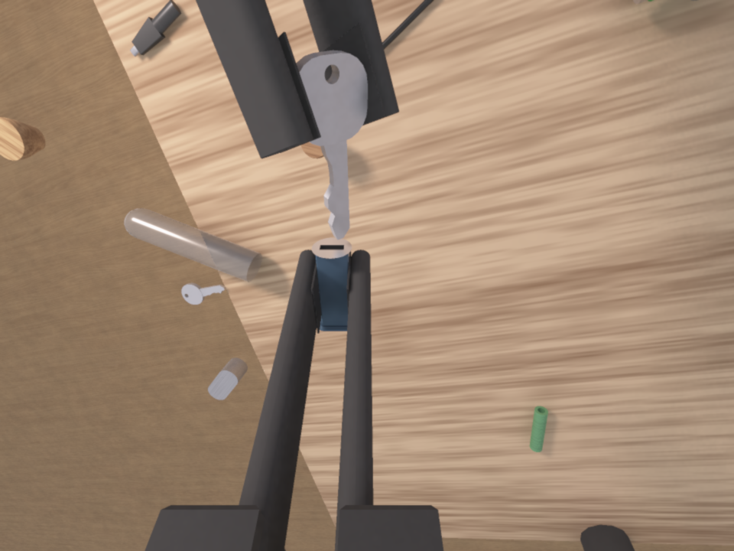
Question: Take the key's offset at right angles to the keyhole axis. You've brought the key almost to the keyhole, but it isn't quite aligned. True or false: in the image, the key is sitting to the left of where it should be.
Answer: False
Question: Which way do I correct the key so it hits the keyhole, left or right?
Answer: left
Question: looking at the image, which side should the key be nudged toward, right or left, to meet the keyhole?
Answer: left
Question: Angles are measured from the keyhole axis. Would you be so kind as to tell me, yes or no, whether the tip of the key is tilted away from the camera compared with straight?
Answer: Yes
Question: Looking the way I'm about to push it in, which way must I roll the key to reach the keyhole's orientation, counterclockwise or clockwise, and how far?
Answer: Clockwise, 34.4°.
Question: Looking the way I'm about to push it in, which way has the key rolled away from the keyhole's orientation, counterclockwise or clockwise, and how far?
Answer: Counterclockwise, 34.4°.
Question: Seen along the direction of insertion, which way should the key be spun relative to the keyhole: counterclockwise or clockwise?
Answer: It should be spun clockwise.
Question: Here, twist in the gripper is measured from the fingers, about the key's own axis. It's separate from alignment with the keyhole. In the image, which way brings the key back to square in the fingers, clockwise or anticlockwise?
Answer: anticlockwise
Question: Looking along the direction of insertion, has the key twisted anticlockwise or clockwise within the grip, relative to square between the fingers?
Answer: clockwise
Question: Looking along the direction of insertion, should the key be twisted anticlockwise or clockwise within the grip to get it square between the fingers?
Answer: anticlockwise
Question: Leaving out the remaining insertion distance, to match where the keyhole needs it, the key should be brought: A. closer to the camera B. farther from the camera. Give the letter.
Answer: A
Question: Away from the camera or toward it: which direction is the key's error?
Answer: Away from the camera.
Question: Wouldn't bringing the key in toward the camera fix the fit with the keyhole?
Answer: Yes
